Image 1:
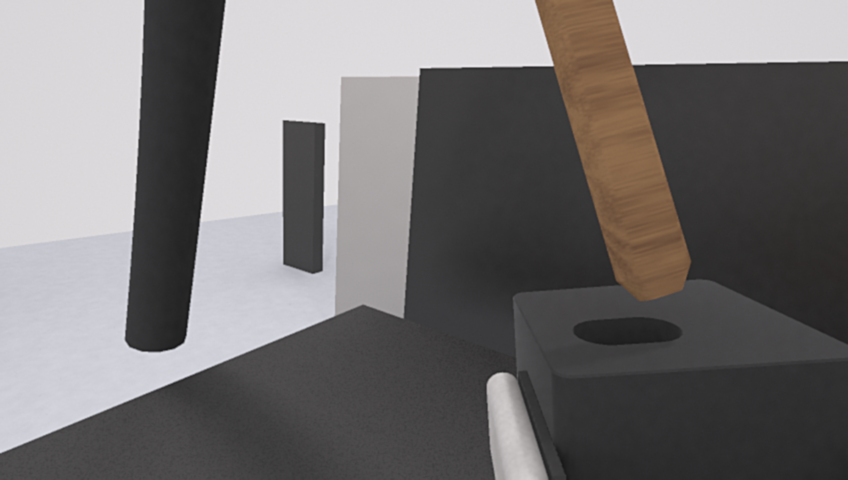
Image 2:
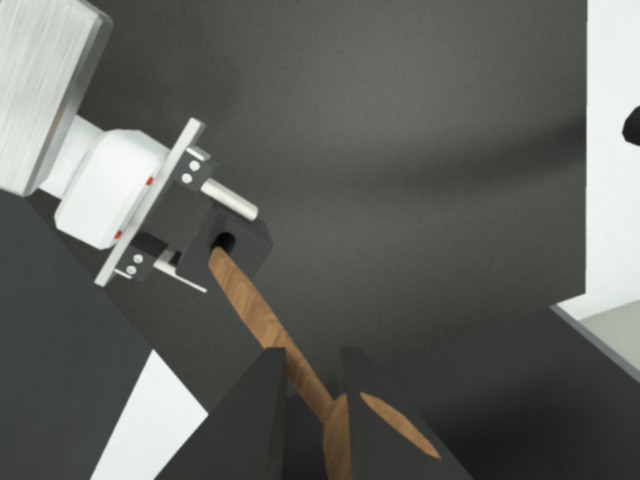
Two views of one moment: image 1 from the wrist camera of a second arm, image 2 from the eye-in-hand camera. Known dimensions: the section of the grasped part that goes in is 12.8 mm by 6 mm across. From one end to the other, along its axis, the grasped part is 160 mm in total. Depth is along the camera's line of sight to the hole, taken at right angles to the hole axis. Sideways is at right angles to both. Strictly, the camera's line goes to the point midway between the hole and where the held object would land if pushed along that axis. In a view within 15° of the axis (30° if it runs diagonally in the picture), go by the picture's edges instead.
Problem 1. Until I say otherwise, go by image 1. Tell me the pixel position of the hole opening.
[625, 330]
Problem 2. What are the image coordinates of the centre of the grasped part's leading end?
[660, 294]
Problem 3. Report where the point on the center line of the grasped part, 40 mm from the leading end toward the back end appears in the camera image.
[592, 66]
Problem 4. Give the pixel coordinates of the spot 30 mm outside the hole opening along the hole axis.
[625, 154]
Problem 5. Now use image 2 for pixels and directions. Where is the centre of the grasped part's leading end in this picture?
[214, 256]
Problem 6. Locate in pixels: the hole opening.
[222, 246]
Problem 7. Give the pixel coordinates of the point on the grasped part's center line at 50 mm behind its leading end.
[241, 293]
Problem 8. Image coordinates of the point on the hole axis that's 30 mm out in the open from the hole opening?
[219, 268]
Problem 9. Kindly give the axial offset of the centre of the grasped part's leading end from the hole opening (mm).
6.7 mm
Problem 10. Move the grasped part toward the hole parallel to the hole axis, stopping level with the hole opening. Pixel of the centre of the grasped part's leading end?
[215, 251]
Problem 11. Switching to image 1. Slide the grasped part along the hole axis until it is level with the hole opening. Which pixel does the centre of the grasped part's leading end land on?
[659, 332]
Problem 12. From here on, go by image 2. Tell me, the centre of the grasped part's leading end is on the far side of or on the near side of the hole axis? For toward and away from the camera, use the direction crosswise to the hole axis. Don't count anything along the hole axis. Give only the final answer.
far side
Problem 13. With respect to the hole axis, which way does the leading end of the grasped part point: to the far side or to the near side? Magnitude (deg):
far side, 5.7°
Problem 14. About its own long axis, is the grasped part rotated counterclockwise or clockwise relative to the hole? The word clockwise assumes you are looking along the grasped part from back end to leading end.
counterclockwise
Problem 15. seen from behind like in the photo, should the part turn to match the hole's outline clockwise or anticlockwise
clockwise
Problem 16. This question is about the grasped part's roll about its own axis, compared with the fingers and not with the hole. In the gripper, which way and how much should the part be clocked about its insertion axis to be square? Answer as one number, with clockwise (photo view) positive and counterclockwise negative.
-21.7°
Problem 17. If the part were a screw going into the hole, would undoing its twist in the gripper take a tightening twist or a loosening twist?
It would take a loosening twist of 21.7 degrees.
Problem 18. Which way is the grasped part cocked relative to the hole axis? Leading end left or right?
left
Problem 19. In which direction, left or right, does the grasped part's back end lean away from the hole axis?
right
